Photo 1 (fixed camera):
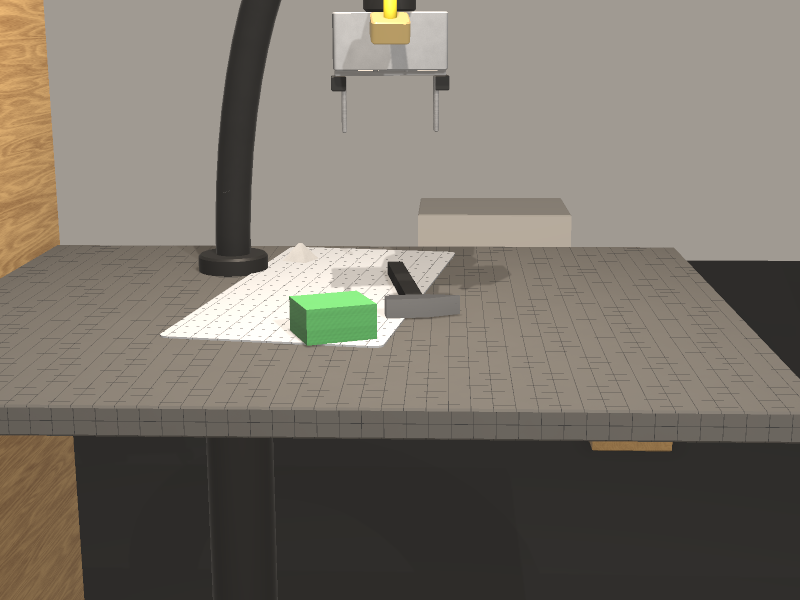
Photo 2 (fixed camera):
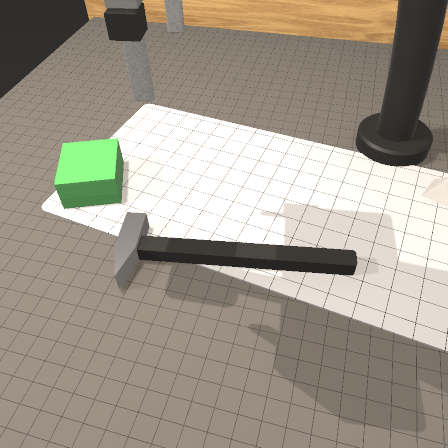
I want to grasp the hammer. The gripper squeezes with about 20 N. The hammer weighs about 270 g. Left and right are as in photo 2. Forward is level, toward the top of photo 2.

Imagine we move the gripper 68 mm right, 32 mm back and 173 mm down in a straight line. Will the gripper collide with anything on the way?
No.
